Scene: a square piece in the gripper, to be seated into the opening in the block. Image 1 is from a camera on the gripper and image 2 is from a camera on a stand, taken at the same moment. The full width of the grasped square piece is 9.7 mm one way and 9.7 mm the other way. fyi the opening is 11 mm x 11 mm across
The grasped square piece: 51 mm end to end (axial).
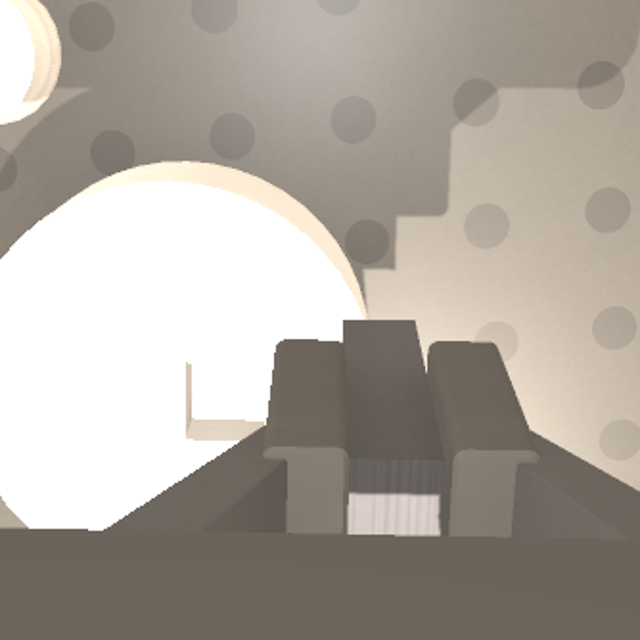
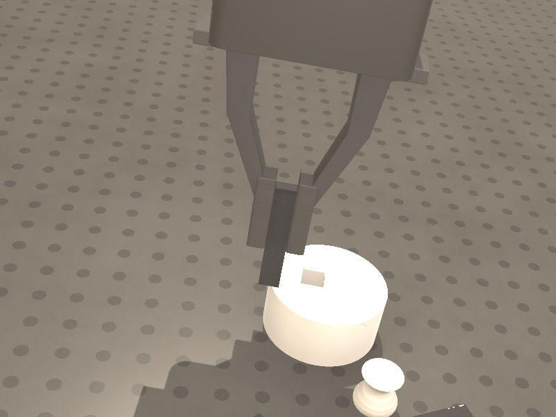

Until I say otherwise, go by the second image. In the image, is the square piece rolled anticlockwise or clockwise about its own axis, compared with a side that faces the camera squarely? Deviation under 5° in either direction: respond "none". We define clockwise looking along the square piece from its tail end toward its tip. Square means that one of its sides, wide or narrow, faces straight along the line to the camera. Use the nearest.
none
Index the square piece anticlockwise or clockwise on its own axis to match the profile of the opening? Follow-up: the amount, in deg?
Clockwise, 1°
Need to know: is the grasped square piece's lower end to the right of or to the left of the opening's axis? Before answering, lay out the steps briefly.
Tip at (269, 279), opening at (313, 278)
Gap along the axis ≈ 0.5 mm
Pushed straight in, it lands at (269, 280)
Its miss has a component of 42.5 px to the left
Scale that way ≈ 2.1 px/mm
Offset = 42.5 / 2.1 = 20.2 mm
Answer: Left
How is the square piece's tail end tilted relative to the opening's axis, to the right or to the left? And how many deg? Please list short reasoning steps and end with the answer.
Tip at (269, 279)
50 mm back along its center line: (285, 189)
If it were straight, that would be at (284, 193)
The difference has a component of 0.5 px to the right
At about 2.29 px/mm, that's 0.5 / 2.29 = 0.2 mm
Its tail end leans asin(0.2 / 50) = 0° that way
Answer: 0°
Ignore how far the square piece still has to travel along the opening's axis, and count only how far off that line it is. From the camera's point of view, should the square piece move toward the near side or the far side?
Toward the far side.
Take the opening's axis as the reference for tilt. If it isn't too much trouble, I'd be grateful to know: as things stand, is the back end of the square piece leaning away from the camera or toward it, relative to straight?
Away
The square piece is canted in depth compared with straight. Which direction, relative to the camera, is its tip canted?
Toward the camera
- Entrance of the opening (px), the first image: (225, 403)
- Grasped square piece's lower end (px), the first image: (377, 354)
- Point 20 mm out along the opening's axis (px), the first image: (215, 445)
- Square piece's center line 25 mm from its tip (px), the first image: (384, 417)
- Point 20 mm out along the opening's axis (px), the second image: (320, 245)
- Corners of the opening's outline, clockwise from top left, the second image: (302, 268), (325, 272), (323, 287), (300, 283)
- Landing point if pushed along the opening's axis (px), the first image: (377, 353)
